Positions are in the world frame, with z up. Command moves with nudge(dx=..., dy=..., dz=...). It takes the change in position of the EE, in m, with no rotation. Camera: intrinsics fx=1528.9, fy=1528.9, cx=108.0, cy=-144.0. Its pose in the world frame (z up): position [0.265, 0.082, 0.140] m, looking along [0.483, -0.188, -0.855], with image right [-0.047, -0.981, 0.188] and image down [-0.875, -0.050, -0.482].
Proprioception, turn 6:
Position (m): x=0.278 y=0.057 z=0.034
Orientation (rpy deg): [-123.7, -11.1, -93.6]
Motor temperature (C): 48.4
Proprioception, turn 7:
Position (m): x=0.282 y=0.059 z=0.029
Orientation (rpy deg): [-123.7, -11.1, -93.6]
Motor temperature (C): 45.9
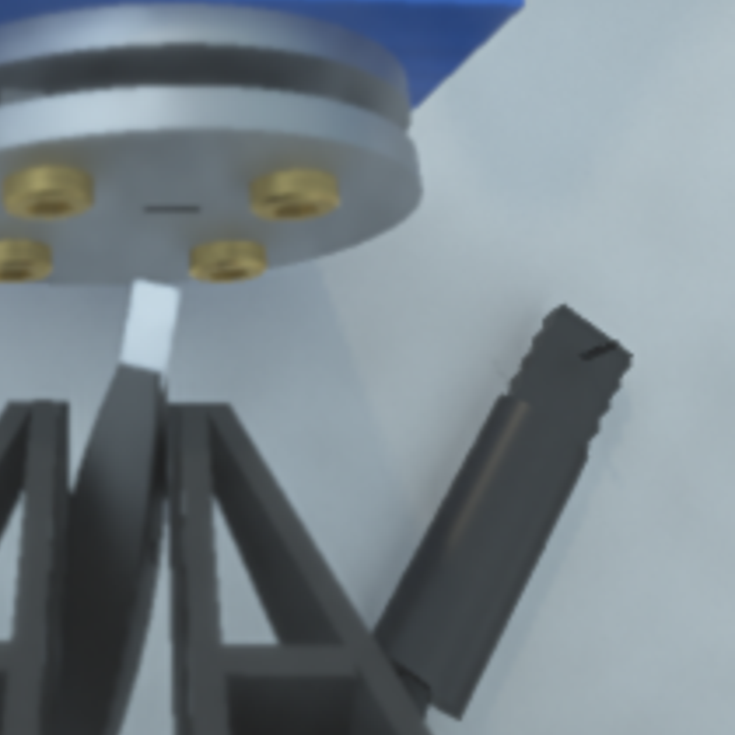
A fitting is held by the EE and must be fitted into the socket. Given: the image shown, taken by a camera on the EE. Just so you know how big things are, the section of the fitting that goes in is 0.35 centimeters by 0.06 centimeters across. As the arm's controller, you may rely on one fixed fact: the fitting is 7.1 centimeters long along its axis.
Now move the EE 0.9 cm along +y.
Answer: nudge(dx=0.000, dy=0.009, dz=0.000)
